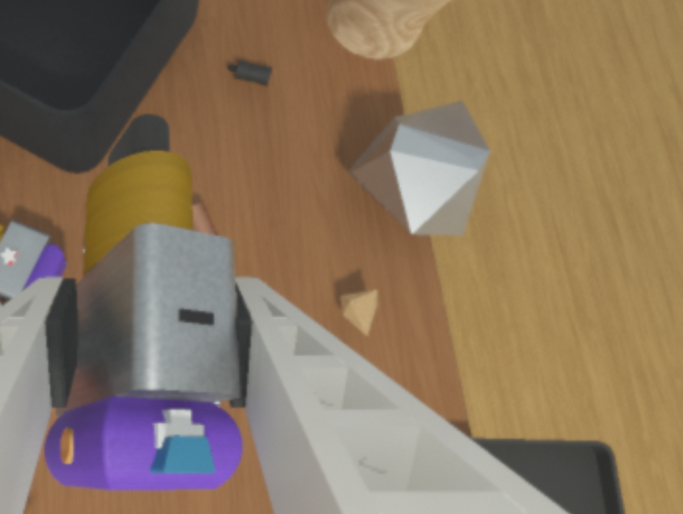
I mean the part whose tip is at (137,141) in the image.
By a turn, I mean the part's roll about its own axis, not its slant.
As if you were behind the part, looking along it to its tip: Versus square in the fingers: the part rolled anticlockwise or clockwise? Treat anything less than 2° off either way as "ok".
Clockwise
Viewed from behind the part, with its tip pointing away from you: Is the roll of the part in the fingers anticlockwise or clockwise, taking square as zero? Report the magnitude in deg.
24.5° clockwise
